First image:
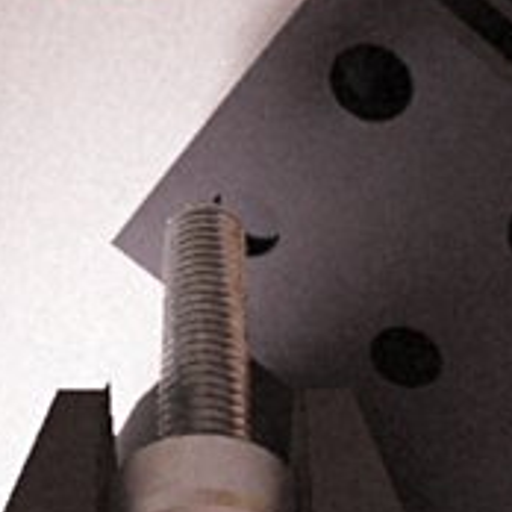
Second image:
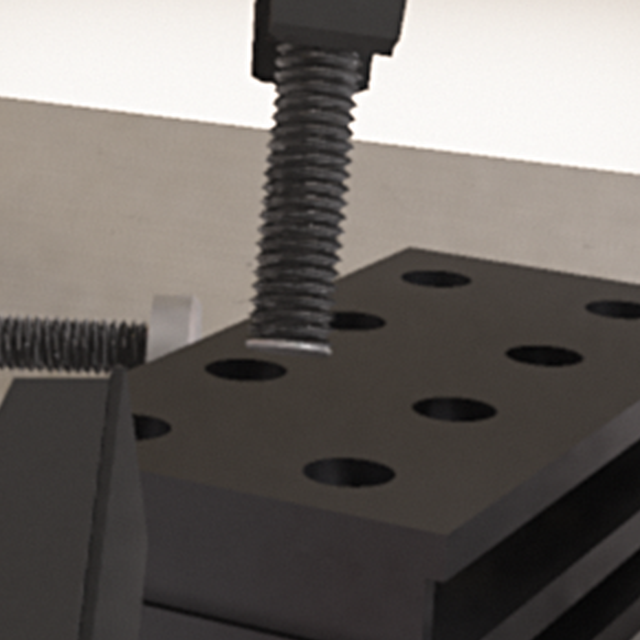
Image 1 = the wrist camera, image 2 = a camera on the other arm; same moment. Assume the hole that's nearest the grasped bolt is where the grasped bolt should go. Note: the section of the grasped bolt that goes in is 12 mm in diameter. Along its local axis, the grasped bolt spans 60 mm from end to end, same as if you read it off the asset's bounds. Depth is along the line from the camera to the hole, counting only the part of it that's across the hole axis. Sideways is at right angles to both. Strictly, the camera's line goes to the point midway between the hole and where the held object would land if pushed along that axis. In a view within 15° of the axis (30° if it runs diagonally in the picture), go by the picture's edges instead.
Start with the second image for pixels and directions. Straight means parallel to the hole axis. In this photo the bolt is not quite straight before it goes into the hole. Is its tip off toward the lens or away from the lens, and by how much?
Toward the lens, 21°
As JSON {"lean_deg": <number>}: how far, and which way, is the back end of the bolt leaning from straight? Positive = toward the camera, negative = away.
{"lean_deg": -21}
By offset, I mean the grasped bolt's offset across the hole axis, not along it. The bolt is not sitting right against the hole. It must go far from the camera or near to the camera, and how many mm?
Far from the camera, by 1.2 mm.
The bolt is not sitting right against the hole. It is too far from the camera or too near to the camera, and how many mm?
Too near to the camera, by 1.2 mm.
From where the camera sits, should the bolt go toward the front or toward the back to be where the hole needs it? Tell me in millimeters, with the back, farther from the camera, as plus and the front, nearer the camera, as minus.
+1.2 mm
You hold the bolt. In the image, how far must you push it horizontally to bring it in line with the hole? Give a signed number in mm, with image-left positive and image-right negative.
-9.0 mm
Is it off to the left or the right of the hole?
left
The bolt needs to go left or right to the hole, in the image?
Right
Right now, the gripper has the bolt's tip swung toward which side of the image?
Left
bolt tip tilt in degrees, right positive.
-4
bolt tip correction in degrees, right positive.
4
